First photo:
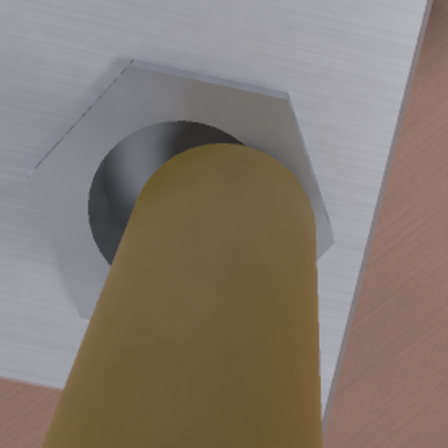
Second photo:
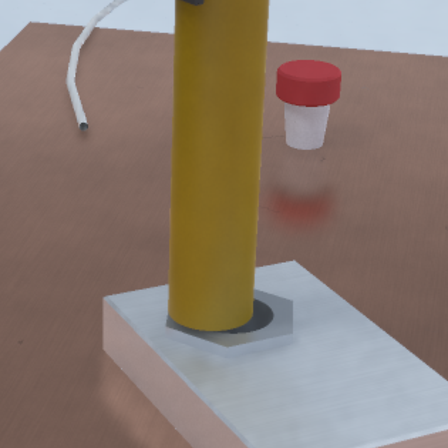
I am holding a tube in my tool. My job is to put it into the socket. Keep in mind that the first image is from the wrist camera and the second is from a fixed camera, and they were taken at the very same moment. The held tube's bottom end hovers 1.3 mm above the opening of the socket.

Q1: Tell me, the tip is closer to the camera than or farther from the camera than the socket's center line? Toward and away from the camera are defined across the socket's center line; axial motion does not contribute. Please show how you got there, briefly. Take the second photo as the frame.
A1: The second photo: tip at (210, 311), socket at (230, 313)
The first photo: tip at (223, 231), socket at (181, 211)
Let g be the gap along the axis, d the offset away from the second photo's camera, and s the offset to the right in the second photo
s ≈ -5.5 mm
In the second photo it looks 0.4 mm out along the axis: 0.89 g + 0.45 d = 0.4
In the first photo it looks 1.1 mm out along the axis: 0.35 g + 0.85 d - 0.4 s = 1.1
Solving: g = 1.4 mm, d = -1.9 mm
So: closer
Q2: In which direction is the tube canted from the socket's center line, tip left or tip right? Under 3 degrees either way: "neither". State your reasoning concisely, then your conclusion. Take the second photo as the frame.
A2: Tip at (210, 311)
50 mm back along its center line: (217, 136)
If it were straight, that would be at (217, 136)
The difference has a component of 0.0 px right
At about 3.89 px/mm, that's 0.0 / 3.89 = 0.0 mm
Its tail end leans asin(0.0 / 50) = 0° that way
So: neither
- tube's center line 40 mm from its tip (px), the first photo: (197, 384)
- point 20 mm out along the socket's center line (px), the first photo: (164, 273)
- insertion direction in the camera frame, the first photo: [0.00, -0.23, 0.97]
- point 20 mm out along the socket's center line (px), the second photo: (233, 246)
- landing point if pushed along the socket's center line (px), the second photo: (210, 315)
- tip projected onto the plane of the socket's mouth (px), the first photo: (224, 227)
